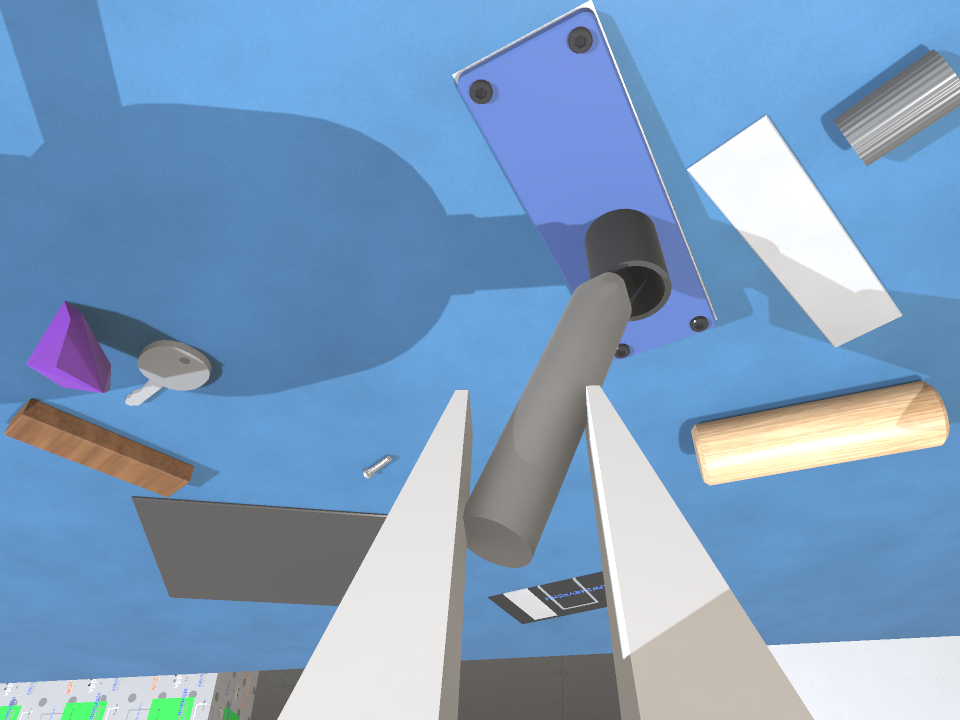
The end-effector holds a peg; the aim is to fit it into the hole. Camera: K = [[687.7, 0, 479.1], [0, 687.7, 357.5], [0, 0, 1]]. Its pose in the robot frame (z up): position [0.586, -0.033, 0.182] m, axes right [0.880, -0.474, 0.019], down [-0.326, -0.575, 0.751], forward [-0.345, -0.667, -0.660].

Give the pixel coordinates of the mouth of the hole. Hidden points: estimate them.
(631, 292)
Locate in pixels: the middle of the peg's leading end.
(611, 283)
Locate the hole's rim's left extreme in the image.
(599, 299)
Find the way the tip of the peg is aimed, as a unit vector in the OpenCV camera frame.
[0.39, -0.66, 0.64]
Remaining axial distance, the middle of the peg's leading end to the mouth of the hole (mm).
2 mm
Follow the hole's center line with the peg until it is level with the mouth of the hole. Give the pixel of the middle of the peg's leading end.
(610, 280)
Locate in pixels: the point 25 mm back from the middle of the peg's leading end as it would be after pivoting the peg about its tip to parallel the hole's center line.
(622, 344)
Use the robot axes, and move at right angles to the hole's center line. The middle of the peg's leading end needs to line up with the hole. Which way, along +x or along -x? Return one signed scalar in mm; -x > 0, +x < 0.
-4
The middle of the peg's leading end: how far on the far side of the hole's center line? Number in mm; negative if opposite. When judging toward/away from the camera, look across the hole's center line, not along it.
-6
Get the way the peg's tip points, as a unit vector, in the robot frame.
[0.34, -0.24, -0.91]
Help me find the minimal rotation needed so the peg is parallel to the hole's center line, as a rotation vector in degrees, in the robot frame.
[9, 20, -2]
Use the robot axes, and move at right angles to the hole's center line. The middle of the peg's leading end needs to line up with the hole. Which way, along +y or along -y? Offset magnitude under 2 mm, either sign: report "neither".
-y
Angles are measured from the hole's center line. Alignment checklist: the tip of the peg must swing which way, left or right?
left
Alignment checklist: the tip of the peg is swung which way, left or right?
right
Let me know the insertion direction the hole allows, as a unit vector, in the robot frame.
[0.00, -0.09, -1.00]
